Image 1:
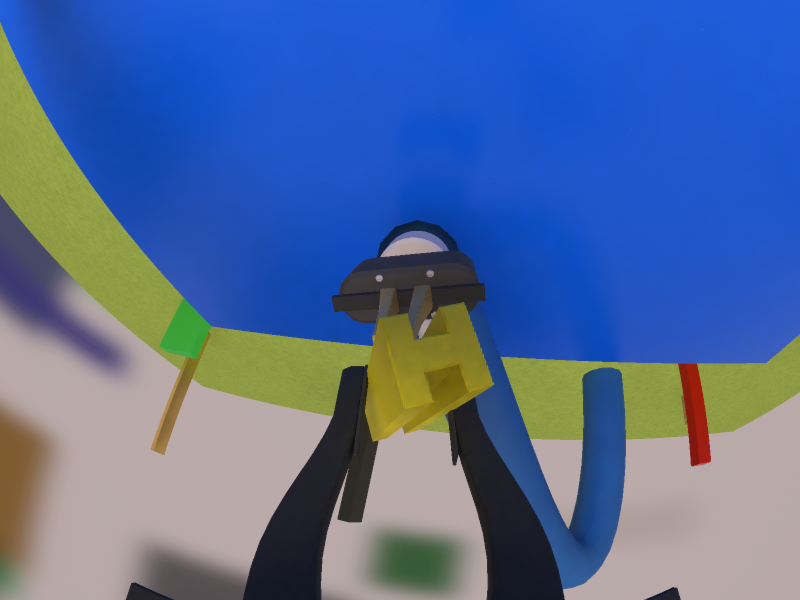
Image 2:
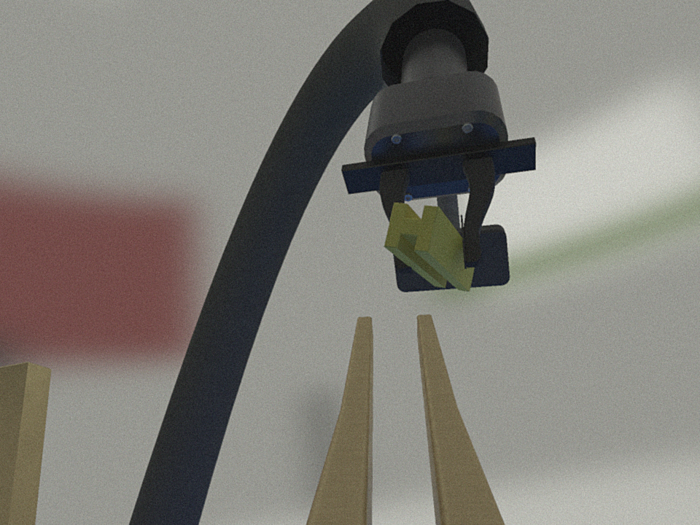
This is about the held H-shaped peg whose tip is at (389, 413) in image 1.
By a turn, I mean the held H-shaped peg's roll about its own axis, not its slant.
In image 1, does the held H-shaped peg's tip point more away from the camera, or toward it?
Away

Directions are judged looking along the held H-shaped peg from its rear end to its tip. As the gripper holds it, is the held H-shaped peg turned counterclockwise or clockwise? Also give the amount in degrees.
Counterclockwise, 16.0°
